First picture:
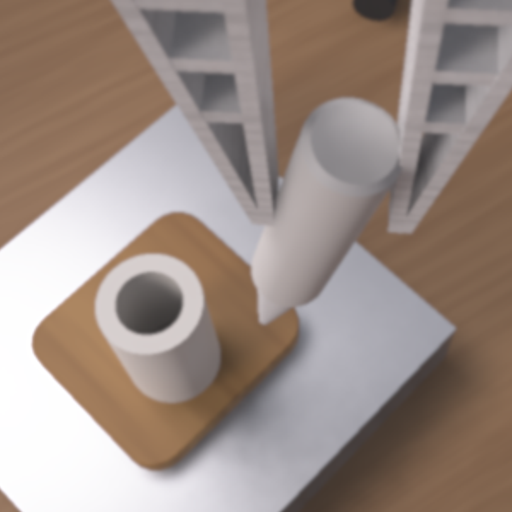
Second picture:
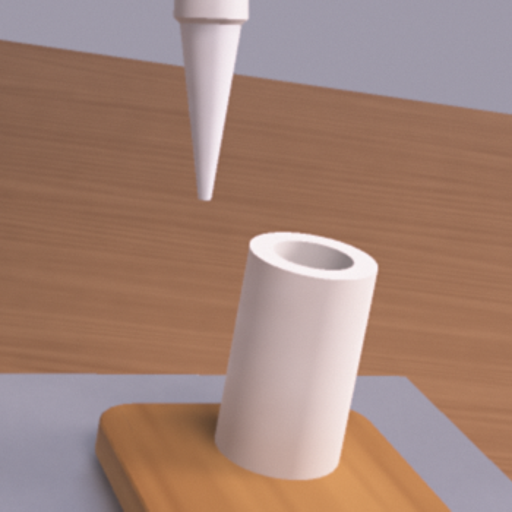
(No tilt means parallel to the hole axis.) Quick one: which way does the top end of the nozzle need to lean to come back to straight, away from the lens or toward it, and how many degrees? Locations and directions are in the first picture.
Away from the lens, 8.5°
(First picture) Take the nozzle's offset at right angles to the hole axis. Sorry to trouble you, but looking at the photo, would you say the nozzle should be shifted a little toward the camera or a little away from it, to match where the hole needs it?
away
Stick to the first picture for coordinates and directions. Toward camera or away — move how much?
11.2 mm away from the camera.
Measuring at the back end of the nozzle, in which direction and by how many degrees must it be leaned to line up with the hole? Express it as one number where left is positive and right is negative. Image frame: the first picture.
+8.7°
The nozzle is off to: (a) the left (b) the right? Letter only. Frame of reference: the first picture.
b
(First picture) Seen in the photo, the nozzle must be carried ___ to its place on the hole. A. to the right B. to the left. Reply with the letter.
B
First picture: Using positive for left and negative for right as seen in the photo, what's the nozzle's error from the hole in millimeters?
-19.8 mm
